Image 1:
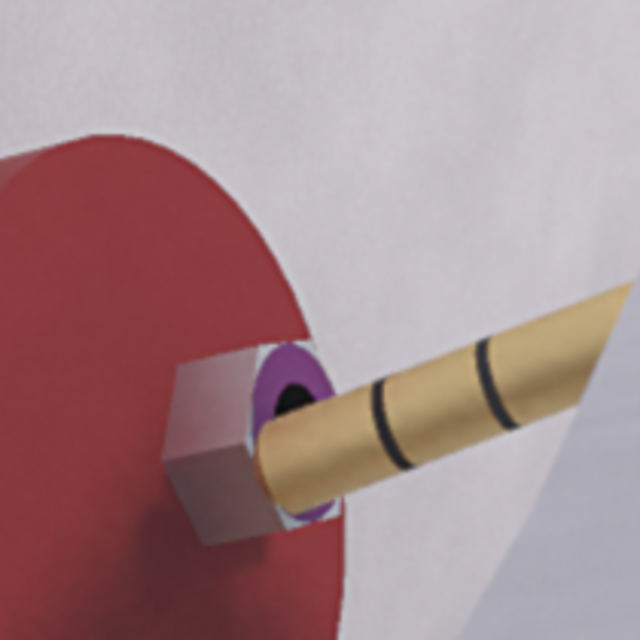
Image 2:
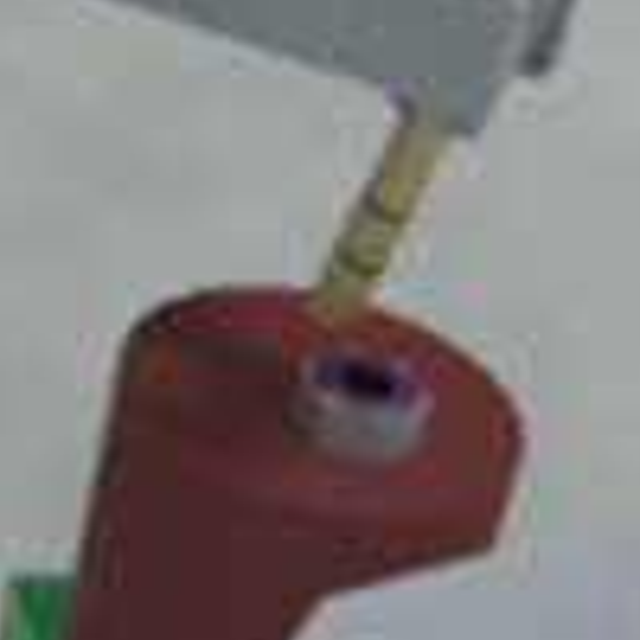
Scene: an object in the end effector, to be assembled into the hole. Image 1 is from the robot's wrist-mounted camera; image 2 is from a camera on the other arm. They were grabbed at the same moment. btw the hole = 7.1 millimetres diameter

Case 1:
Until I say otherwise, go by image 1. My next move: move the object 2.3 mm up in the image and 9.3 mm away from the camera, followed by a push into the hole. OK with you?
Not yet. Swing the object's tail end 9° down in the image and 7° towards the camera, pivoting on its tip. Then make that move, and slide it straight in.
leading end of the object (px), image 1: (270,472)
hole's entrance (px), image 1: (299,431)
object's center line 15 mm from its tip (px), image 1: (475,393)
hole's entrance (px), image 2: (367,382)
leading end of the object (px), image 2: (328,317)
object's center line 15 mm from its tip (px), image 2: (381,215)
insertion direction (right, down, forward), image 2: [-0.28, 0.79, 0.55]
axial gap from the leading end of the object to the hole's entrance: 2.7 mm
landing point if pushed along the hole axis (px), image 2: (323,337)
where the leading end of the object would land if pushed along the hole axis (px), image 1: (234,480)
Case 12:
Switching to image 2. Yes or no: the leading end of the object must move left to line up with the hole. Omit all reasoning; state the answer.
no
